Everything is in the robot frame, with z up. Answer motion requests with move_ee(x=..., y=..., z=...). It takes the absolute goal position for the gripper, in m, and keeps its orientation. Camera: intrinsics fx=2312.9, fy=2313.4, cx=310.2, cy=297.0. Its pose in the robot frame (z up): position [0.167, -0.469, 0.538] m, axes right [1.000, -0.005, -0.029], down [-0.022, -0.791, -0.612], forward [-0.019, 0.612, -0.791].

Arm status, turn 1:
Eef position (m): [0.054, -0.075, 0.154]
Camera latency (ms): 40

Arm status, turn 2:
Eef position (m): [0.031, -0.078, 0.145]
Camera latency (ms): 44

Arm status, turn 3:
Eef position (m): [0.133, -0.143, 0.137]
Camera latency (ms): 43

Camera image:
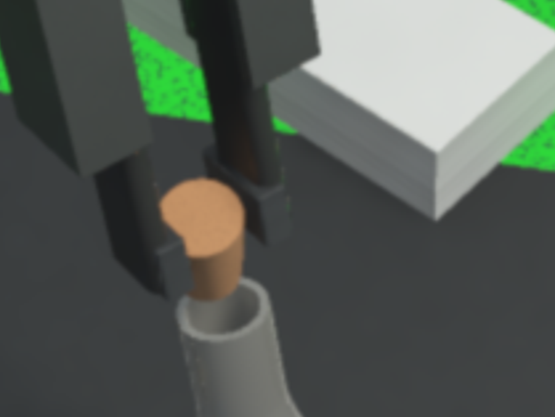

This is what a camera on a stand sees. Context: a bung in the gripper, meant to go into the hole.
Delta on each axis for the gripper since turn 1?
[0.079, -0.068, -0.017]
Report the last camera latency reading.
43 ms
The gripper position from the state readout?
[0.133, -0.143, 0.137]
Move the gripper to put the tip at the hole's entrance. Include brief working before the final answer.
Now at [0.133, -0.143, 0.137]
Move by [0.003, 0.001, -0.015]
x: 0.133 + 0.003 = 0.136
y: -0.143 + 0.001 = -0.142
z: 0.137 - 0.015 = 0.122
Answer: move_ee(x=0.136, y=-0.142, z=0.122)
